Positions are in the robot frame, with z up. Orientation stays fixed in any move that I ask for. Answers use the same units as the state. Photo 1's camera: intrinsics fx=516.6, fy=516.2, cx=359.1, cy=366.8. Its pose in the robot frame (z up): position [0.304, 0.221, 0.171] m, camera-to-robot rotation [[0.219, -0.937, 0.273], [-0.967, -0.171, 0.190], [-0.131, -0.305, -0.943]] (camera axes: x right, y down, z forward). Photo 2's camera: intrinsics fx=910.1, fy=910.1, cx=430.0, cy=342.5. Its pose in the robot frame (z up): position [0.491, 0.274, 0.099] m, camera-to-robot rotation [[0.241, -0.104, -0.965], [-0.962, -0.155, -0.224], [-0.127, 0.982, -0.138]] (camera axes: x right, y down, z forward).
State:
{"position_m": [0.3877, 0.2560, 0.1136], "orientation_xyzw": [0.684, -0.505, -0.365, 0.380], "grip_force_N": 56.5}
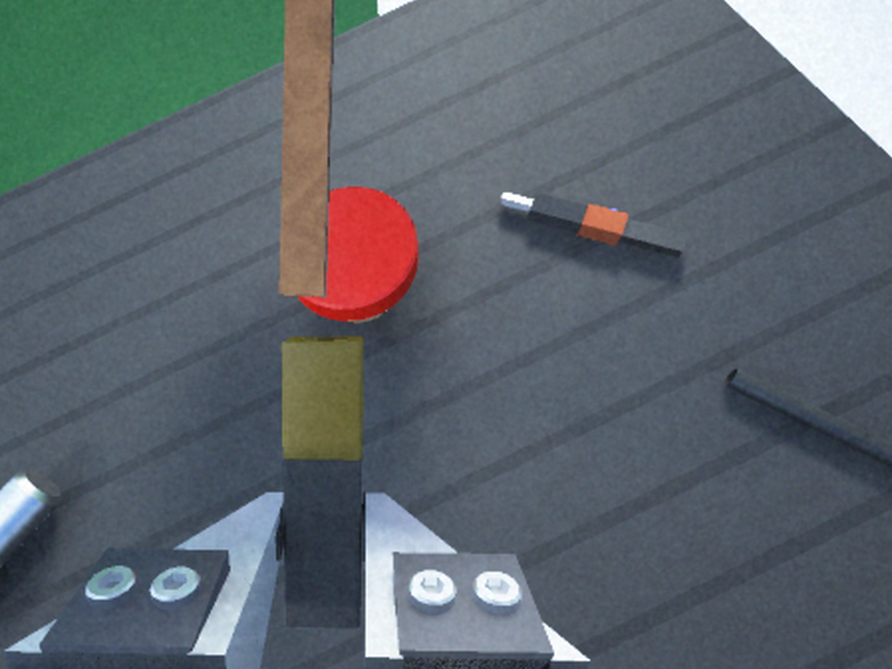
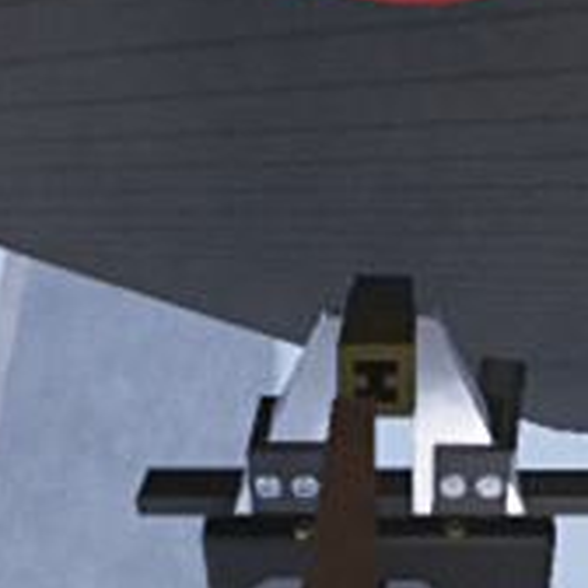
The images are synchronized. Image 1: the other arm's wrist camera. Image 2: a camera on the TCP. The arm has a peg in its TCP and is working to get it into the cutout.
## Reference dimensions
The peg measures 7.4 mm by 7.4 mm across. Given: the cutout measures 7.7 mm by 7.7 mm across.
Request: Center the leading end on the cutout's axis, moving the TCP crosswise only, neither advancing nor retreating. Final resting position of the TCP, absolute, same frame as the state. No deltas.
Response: [0.3898, 0.2534, 0.1099]
